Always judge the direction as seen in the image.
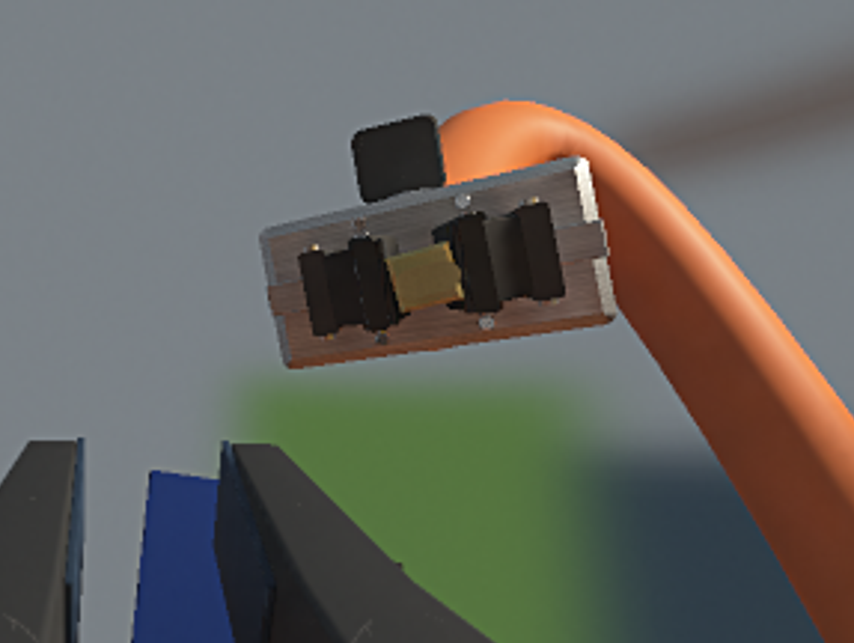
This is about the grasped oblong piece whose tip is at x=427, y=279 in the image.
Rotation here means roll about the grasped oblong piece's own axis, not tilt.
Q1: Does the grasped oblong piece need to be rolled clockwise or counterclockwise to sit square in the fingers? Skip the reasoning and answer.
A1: Clockwise
